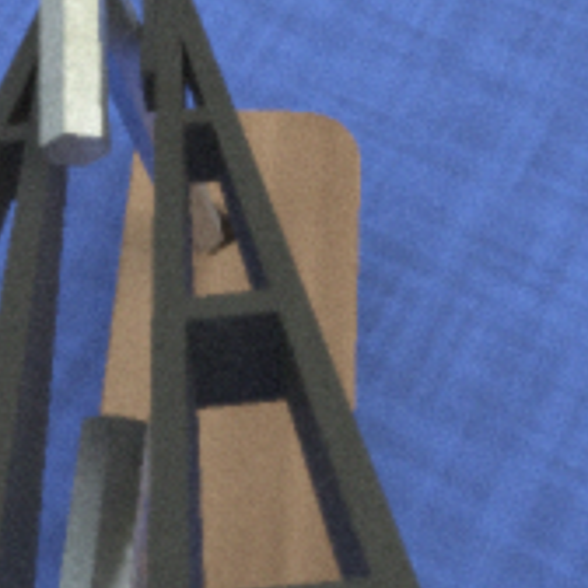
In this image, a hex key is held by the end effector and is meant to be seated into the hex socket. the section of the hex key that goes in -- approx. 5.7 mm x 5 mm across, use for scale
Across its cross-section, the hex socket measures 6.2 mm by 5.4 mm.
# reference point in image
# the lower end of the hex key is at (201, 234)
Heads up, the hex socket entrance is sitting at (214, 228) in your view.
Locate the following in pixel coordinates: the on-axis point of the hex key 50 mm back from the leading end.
(101, 6)

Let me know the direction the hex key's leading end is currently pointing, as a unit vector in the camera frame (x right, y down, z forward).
[0.16, 0.54, 0.82]

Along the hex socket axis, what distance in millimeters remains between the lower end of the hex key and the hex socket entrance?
2.2 mm

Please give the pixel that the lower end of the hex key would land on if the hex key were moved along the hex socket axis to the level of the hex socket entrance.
(203, 242)

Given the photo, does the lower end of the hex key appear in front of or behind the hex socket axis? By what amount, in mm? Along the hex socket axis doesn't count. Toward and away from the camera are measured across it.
in front, 1.7 mm

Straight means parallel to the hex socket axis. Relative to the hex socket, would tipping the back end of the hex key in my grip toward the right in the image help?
Yes

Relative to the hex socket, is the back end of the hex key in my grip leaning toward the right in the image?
No

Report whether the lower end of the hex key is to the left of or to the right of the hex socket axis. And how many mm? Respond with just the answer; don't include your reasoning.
left, 1.7 mm

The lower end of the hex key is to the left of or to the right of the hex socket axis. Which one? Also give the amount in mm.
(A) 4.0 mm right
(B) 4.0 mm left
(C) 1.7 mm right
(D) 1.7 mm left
D

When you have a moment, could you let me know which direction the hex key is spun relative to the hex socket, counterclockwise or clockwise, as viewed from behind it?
Counterclockwise

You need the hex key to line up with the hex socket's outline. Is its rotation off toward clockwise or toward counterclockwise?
It's off toward counterclockwise.
